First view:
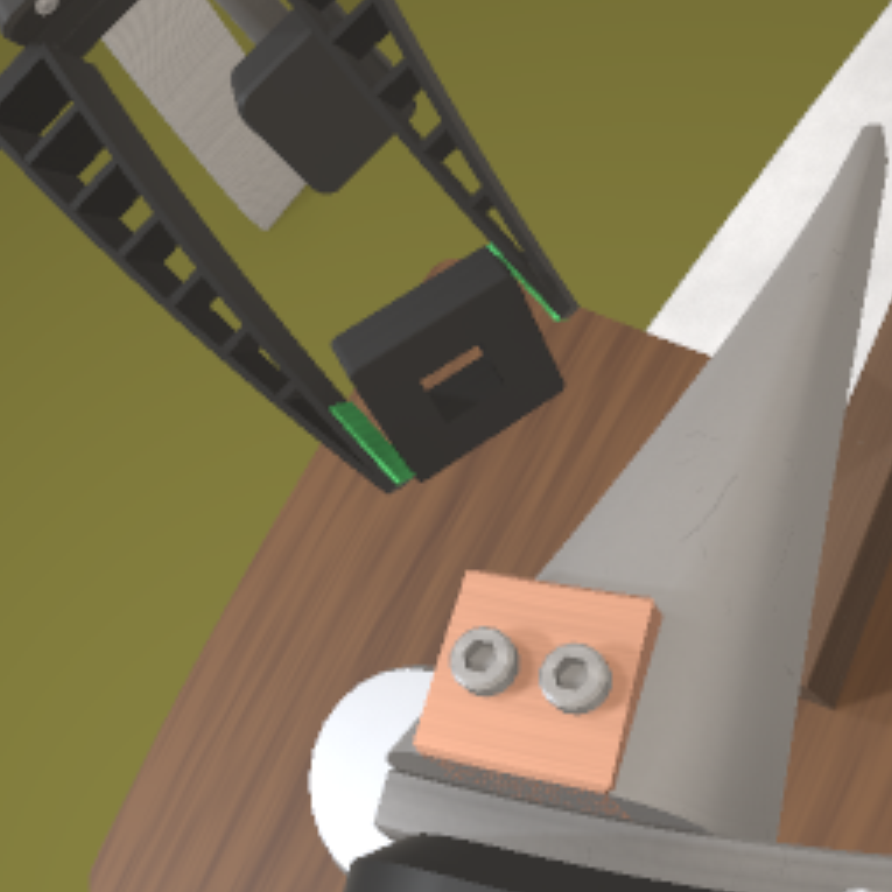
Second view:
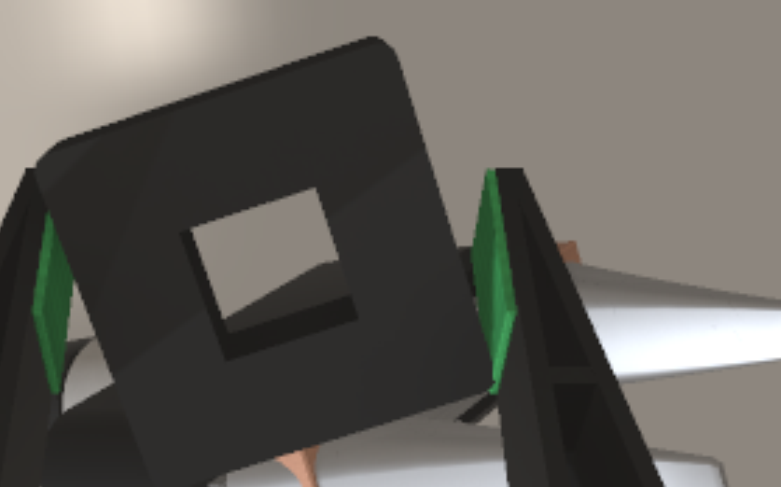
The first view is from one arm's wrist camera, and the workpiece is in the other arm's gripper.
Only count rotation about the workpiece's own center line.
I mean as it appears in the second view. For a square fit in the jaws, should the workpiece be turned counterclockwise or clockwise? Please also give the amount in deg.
18° clockwise
